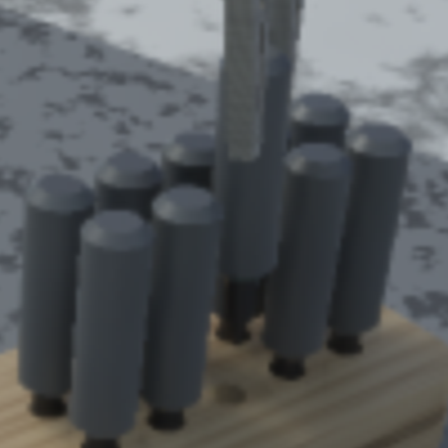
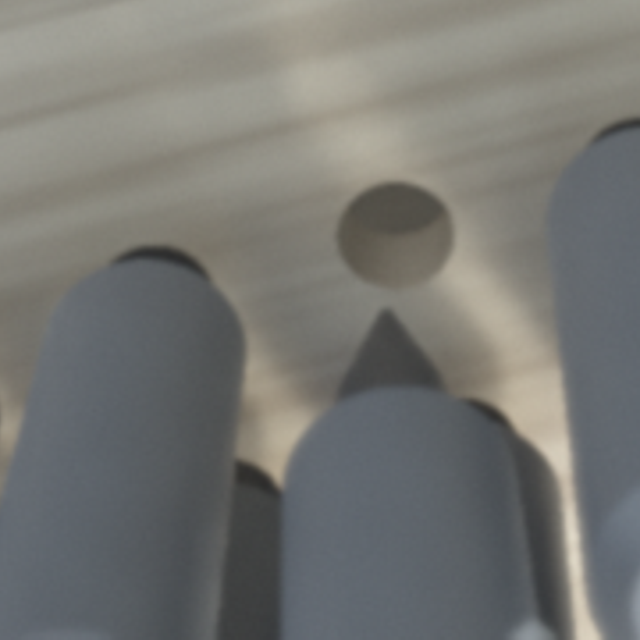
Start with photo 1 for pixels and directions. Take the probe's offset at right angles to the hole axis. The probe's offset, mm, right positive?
0.7 mm
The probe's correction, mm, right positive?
-0.7 mm
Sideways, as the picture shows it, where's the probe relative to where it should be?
Too far right
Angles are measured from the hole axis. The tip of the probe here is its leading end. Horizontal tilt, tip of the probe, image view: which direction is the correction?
Left
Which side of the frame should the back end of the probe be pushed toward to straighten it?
Right
